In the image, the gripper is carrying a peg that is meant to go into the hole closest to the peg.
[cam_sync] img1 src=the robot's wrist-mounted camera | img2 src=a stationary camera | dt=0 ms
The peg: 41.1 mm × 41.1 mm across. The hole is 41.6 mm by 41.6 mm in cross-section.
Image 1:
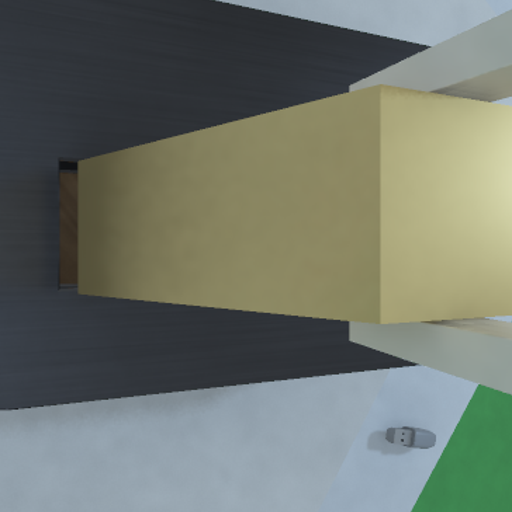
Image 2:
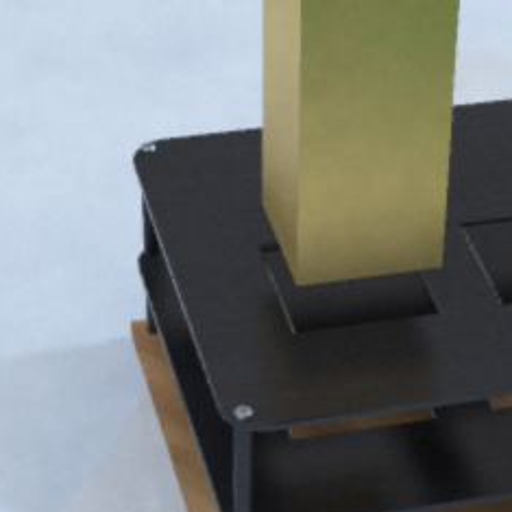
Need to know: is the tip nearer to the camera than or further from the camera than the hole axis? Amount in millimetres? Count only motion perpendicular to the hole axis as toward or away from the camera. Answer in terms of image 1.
0.6 mm nearer

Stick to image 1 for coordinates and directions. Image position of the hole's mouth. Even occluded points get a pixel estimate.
(122, 225)

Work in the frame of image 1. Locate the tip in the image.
(141, 228)

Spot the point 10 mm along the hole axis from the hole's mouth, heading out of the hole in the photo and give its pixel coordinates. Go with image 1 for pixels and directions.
(134, 224)

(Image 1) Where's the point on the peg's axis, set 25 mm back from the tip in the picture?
(175, 226)

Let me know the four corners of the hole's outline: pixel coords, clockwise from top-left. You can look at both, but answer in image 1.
(61, 160), (179, 168), (179, 285), (61, 288)

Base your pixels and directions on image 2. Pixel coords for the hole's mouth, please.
(349, 278)

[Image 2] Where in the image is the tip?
(350, 234)

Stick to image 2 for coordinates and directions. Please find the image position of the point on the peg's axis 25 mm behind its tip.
(353, 158)

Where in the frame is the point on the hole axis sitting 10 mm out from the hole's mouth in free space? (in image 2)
(350, 249)

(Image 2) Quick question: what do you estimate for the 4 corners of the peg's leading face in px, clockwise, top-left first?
(262, 202), (400, 185), (441, 266), (296, 286)

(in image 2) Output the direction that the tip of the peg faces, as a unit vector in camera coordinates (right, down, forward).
[-0.04, 0.74, 0.67]

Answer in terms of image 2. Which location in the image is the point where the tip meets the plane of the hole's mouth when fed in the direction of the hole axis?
(348, 281)

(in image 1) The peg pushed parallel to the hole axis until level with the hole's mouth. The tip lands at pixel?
(121, 230)

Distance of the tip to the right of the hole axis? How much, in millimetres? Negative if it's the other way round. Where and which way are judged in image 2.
-0.1
